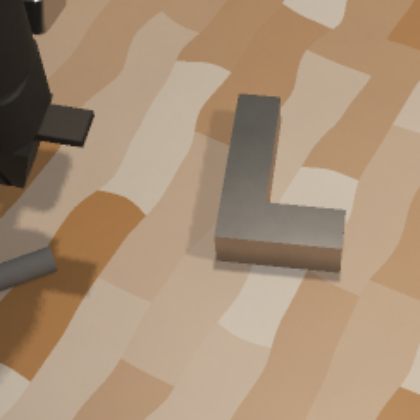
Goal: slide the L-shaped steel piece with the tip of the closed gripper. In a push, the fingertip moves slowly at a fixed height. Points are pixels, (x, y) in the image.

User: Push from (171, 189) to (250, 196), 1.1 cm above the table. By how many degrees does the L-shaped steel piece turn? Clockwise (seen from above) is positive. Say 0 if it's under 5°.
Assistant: 0
